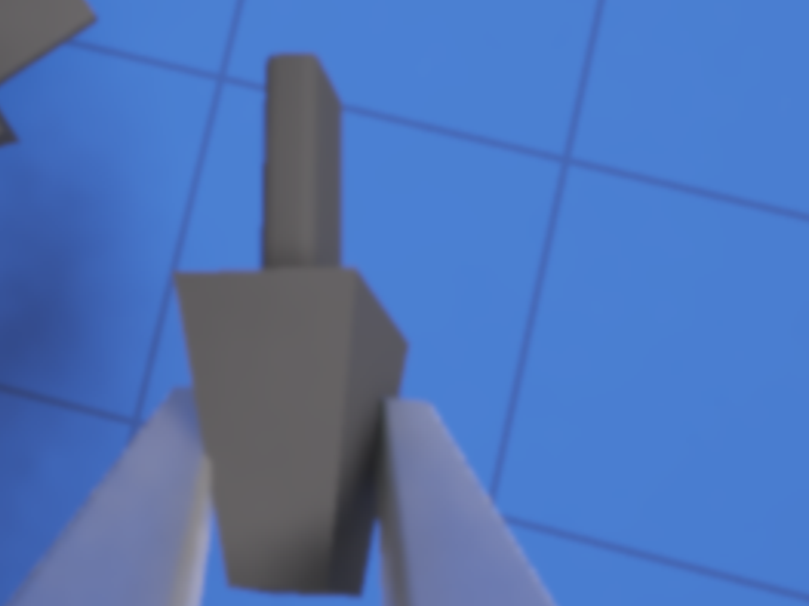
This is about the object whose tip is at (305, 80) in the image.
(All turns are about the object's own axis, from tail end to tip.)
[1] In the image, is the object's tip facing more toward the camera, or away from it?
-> away

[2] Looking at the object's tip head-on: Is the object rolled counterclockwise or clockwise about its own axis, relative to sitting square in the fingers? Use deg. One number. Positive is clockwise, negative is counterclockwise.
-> 12

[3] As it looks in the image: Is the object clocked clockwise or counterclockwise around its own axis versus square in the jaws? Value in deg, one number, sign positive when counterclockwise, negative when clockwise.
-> 12

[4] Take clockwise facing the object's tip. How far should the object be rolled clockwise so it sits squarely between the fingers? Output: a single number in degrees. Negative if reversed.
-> -12

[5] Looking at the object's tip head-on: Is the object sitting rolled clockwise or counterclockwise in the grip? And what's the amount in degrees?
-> clockwise, 12°
